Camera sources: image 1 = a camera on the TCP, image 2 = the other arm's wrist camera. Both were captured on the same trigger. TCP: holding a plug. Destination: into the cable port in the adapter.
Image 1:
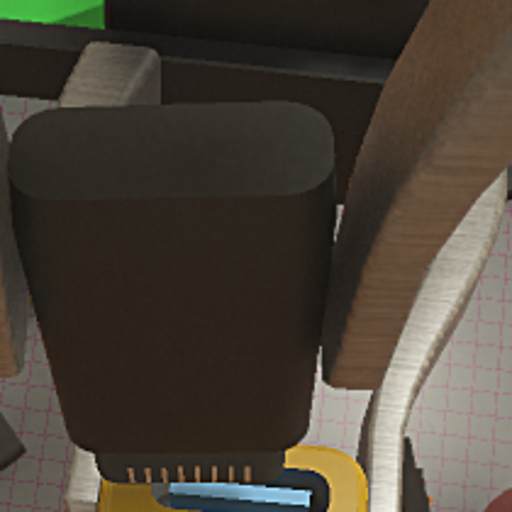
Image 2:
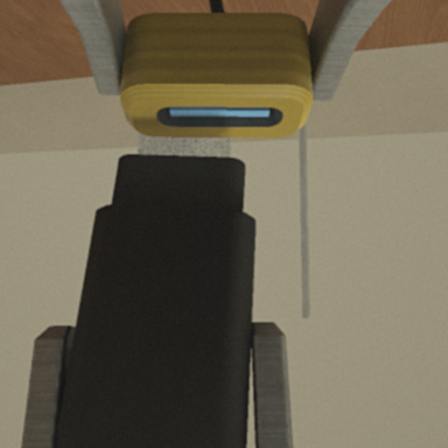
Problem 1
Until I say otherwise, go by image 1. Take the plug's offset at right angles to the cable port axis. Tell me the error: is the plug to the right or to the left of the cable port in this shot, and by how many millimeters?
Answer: To the left, 6.3 millimeters

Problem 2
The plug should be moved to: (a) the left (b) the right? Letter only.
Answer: b

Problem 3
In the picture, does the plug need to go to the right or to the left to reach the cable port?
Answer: It needs to go to the right.

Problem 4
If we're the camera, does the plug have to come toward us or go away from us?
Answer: away from us

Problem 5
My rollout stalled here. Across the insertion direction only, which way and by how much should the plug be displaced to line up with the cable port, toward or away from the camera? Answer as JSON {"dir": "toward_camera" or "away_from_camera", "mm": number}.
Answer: {"dir": "away_from_camera", "mm": 1.1}

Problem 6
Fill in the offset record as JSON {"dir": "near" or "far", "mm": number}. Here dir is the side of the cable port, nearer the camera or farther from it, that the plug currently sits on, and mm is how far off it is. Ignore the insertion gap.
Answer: {"dir": "near", "mm": 1.1}

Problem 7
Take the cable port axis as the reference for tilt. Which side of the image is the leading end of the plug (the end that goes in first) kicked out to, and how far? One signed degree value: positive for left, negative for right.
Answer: -4°

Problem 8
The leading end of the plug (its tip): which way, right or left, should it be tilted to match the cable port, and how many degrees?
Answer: Left, 4°

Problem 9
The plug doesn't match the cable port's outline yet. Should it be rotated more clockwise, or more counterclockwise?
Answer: It should be rotated more clockwise.

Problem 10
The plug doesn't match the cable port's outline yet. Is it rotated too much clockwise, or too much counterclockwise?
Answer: It's rotated too much counterclockwise.

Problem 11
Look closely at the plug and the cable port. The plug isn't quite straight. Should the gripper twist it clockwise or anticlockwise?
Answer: clockwise
